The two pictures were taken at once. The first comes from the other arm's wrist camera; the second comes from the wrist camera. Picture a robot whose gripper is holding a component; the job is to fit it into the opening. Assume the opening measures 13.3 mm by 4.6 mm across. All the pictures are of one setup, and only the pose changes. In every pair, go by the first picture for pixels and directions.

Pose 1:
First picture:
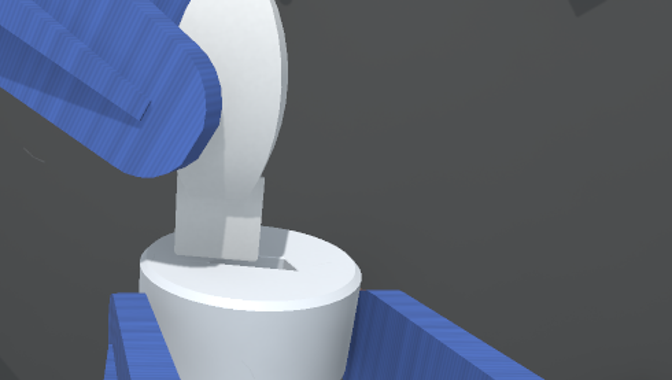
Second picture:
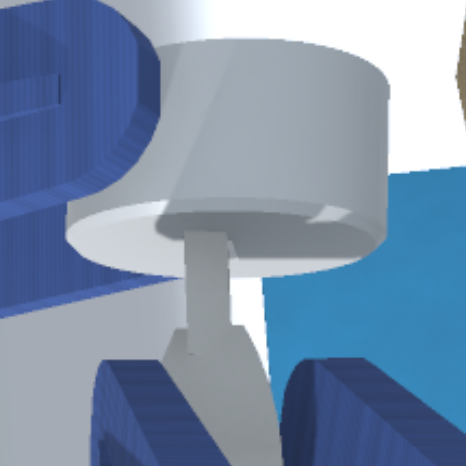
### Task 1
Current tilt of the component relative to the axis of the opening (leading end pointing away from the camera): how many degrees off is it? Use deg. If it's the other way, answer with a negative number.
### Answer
-4

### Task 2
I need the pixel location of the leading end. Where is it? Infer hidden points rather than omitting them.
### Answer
(217, 254)

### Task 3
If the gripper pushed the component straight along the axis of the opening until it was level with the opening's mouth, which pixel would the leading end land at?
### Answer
(216, 257)

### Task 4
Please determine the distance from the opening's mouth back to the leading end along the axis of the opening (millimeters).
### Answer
0.5

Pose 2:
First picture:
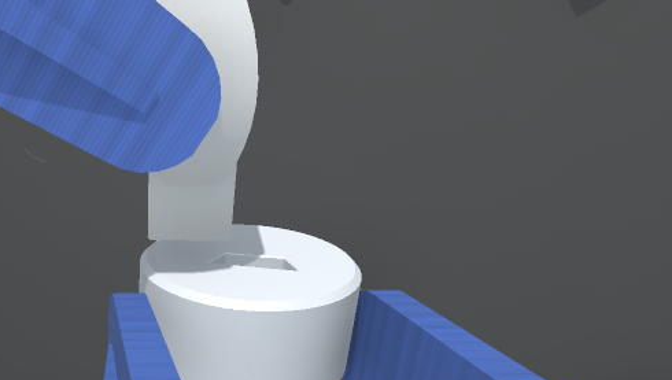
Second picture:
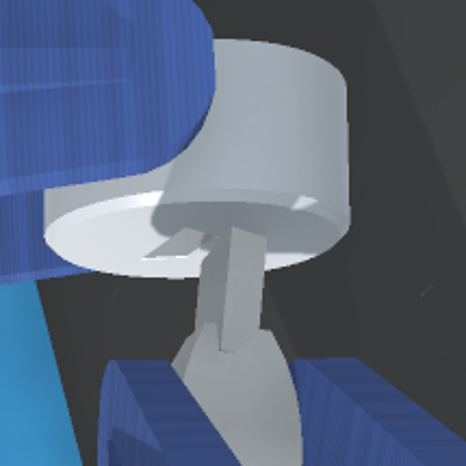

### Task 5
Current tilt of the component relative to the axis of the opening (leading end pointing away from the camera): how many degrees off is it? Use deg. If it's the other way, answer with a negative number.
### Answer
6

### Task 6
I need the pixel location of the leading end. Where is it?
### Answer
(188, 234)

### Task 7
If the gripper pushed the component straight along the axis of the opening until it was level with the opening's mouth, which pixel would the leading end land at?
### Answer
(187, 251)

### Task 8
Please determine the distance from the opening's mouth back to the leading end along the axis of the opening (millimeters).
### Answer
2.7

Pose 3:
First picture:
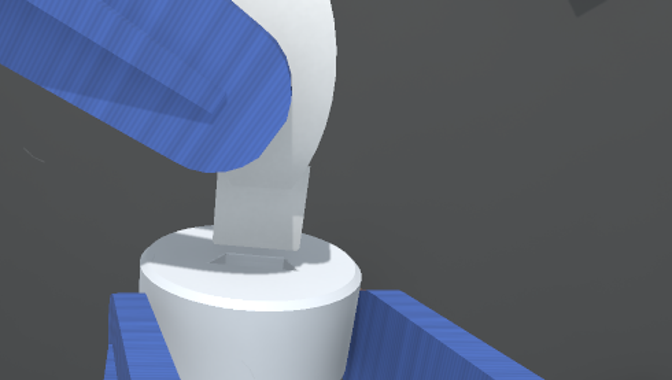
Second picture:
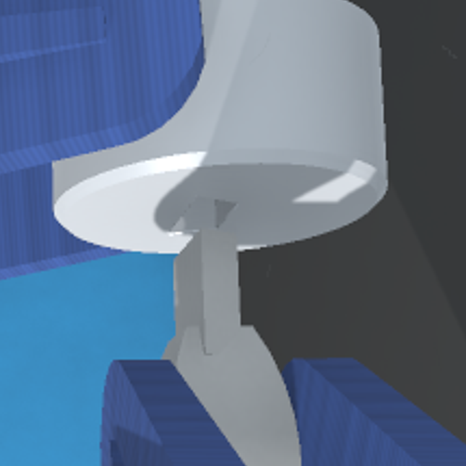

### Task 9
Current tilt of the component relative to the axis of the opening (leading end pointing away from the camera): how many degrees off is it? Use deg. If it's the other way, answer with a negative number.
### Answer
0

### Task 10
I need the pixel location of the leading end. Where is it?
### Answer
(255, 242)

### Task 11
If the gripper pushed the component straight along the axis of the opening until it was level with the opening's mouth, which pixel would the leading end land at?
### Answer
(253, 260)

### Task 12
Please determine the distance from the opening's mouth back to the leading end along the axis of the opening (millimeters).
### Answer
2.9
